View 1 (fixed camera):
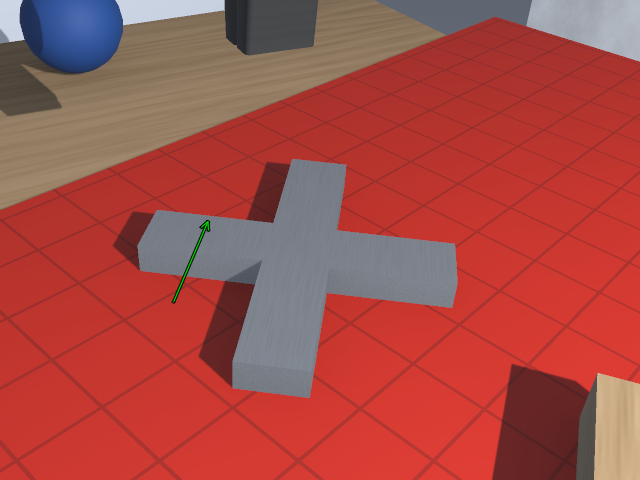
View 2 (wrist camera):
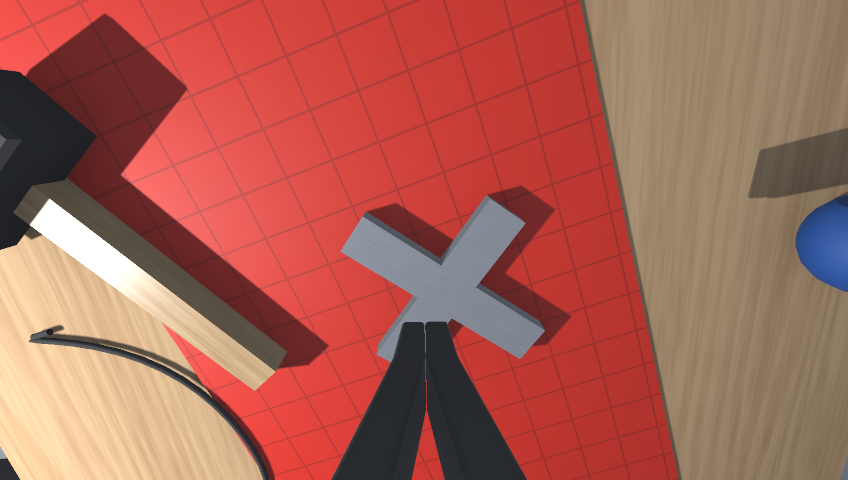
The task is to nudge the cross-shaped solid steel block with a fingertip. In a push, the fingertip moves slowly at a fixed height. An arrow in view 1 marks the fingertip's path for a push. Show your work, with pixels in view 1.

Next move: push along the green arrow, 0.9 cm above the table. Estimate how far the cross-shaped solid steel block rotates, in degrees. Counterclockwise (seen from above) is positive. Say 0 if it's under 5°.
Center of mass: (299, 257)
Path: (173, 301) to (207, 221)
Looking along the push, its line passes 4.2 cm left of the center of mass.
Pushing on the left turns it clockwise.
Answer: -29
